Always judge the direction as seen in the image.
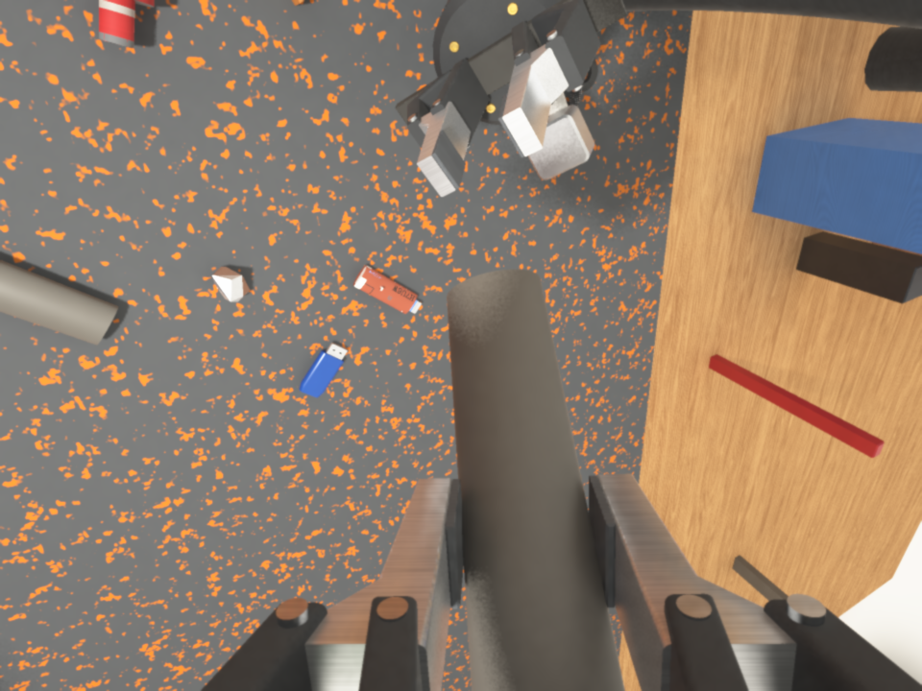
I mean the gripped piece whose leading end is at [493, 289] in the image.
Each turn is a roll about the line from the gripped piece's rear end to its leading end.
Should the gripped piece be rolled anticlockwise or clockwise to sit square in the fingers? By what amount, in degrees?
clockwise, 11°
